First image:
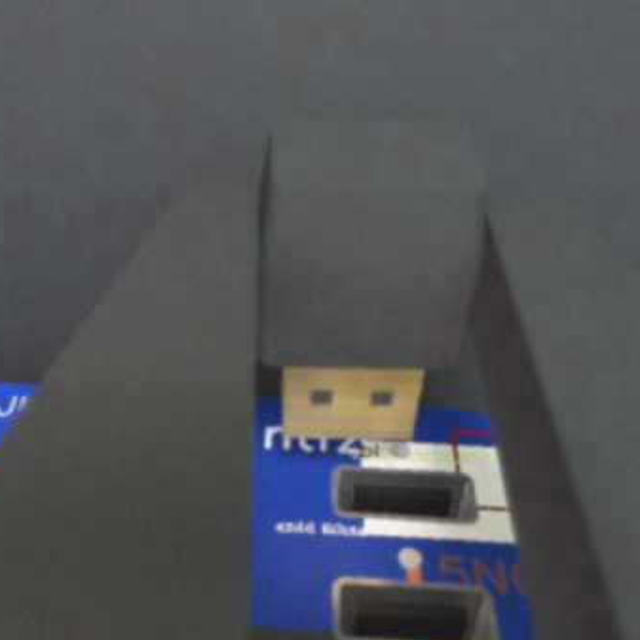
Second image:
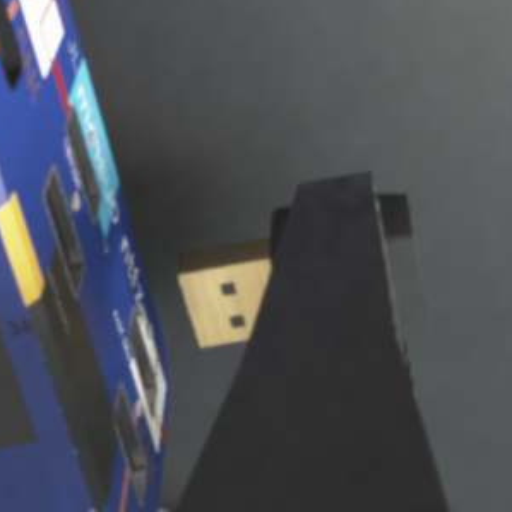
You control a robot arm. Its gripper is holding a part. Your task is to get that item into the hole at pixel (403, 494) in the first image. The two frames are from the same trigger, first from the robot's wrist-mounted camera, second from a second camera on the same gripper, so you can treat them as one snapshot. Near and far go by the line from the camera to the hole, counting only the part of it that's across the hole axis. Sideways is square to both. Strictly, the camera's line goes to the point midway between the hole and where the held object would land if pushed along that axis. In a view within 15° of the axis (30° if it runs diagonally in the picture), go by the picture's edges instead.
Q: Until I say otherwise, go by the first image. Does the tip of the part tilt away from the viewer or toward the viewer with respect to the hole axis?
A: away
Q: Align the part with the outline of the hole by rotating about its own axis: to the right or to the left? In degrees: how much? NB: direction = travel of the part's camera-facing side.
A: left, 2 deg
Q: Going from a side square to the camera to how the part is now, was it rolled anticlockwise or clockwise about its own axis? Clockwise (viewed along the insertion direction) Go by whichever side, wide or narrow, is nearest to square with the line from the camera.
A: anticlockwise
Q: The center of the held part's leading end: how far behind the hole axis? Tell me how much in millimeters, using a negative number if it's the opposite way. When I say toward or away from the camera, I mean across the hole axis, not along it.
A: 1
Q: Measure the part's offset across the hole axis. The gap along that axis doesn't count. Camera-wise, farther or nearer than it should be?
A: Farther
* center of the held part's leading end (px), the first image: [345, 421]
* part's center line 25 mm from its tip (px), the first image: [368, 204]
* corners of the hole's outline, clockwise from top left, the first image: [337, 469], [466, 477], [473, 520], [338, 512]
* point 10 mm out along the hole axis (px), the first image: [416, 422]
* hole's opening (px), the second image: [142, 362]
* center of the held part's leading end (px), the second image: [189, 300]
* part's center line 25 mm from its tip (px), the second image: [383, 266]
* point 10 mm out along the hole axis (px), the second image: [220, 346]
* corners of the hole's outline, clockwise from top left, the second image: [133, 308], [156, 385], [152, 416], [128, 337]
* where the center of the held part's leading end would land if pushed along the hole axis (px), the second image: [133, 311]
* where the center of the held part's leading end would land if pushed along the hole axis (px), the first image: [339, 472]
